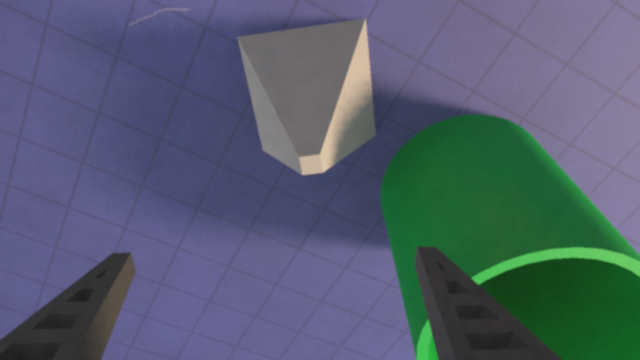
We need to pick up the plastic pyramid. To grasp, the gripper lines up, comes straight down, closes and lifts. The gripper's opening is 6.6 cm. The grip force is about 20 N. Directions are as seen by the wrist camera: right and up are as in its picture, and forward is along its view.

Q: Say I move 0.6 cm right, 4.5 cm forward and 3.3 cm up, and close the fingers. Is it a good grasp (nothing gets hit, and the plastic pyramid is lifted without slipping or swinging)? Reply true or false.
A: true

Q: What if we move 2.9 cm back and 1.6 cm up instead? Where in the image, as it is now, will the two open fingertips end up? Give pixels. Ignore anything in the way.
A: (70, 198) and (448, 191)
